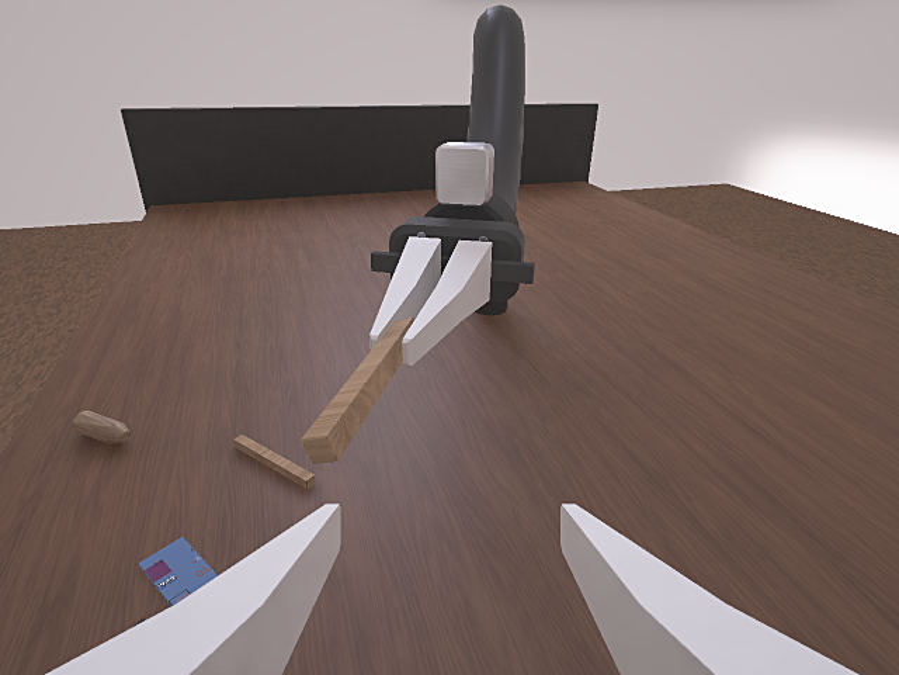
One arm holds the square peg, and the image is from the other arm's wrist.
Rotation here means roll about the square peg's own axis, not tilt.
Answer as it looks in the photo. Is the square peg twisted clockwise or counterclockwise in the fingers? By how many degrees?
counterclockwise, 18 deg
